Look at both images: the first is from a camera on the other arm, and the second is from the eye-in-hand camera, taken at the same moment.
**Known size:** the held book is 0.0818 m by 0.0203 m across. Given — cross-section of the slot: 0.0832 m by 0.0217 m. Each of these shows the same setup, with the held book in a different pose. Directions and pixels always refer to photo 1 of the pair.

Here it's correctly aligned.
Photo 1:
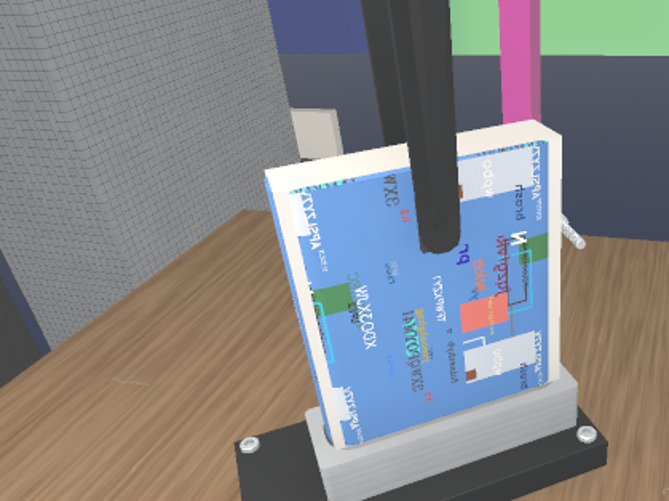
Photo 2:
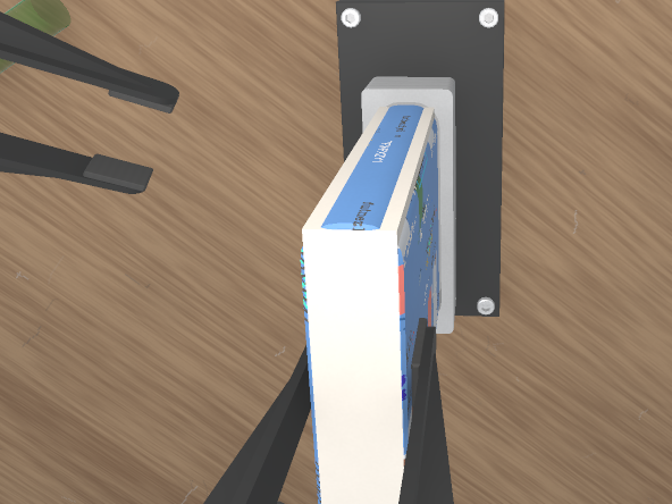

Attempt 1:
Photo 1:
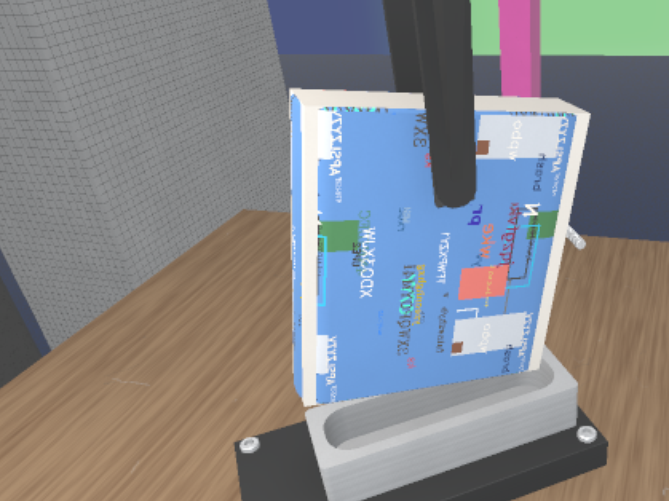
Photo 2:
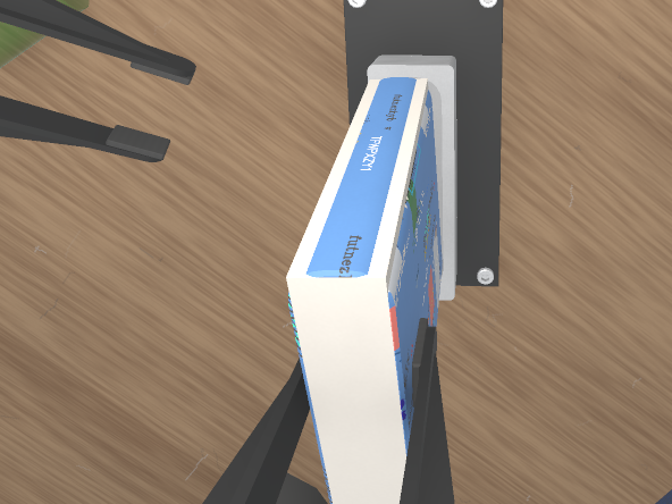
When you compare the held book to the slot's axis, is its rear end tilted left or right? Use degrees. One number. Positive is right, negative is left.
11

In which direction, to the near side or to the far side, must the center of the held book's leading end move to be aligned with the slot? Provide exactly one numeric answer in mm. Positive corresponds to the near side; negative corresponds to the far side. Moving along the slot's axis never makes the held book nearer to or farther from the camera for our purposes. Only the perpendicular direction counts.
-1.6

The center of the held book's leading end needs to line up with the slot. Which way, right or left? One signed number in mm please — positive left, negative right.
-6.6

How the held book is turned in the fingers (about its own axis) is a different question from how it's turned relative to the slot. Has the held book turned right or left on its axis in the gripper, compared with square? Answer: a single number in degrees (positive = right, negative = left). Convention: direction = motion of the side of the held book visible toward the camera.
2

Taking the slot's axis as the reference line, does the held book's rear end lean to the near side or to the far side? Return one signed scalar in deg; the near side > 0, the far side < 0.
-3
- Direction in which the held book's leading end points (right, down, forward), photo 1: [-0.12, 0.87, 0.47]

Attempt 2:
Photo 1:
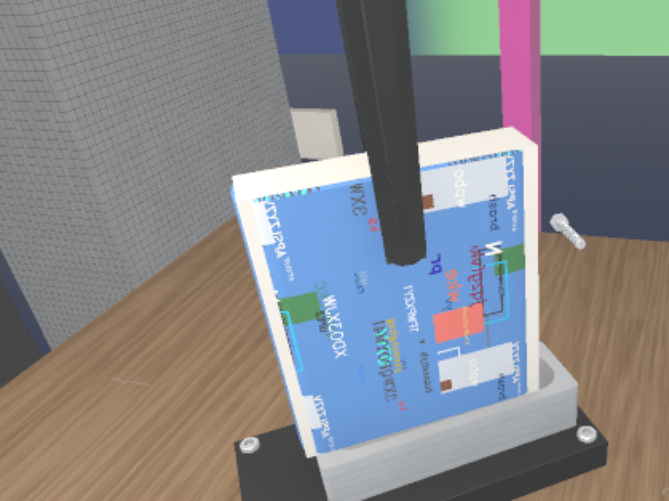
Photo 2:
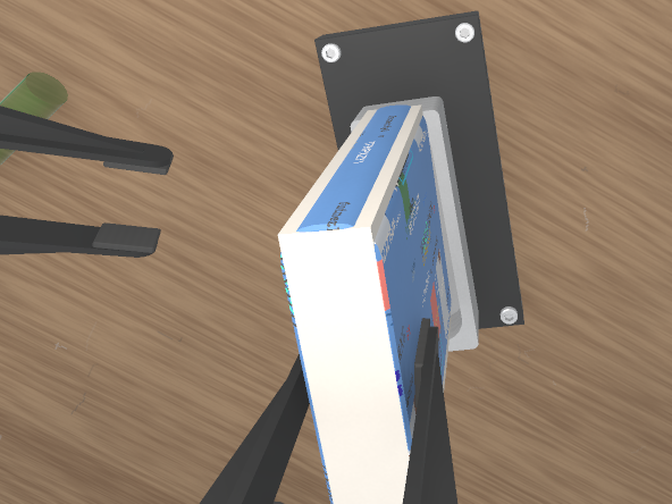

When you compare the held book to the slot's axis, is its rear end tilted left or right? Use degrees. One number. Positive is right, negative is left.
0

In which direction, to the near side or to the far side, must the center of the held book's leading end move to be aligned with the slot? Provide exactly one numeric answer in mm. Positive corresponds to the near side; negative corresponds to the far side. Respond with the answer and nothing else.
-2.7

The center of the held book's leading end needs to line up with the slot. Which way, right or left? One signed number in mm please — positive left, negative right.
-8.3

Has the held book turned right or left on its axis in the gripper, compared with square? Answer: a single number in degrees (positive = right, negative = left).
7

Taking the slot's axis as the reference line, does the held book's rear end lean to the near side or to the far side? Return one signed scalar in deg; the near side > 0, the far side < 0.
1
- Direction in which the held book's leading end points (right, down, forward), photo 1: [0.06, 0.84, 0.54]

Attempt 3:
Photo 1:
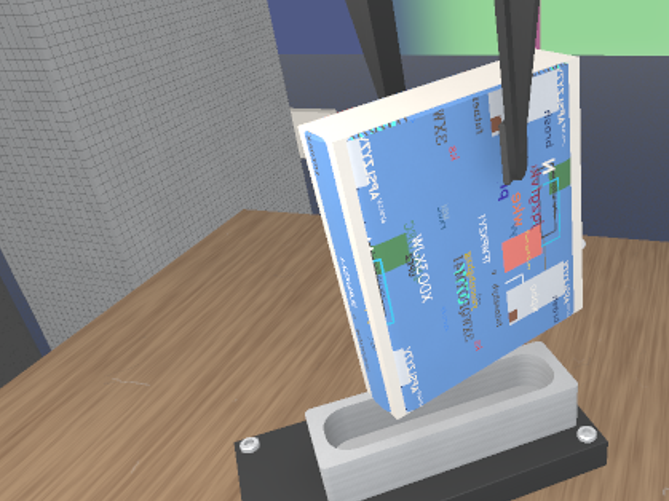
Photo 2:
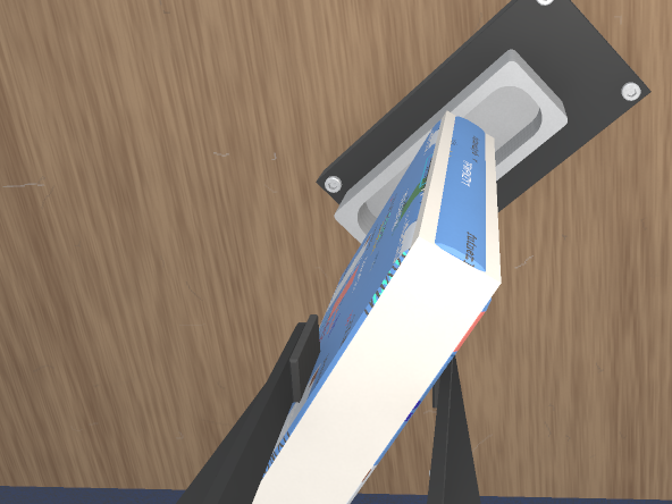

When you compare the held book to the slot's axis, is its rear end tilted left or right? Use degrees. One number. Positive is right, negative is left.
-3

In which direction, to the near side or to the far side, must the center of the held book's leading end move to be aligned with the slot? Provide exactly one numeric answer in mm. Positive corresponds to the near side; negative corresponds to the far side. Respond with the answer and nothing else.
5.5

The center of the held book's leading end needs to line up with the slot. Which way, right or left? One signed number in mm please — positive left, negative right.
14.4

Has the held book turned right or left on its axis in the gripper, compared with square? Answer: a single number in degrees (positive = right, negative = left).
-31

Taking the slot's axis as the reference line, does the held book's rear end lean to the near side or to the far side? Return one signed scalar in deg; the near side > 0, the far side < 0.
2
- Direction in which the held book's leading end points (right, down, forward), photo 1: [0.10, 0.82, 0.56]
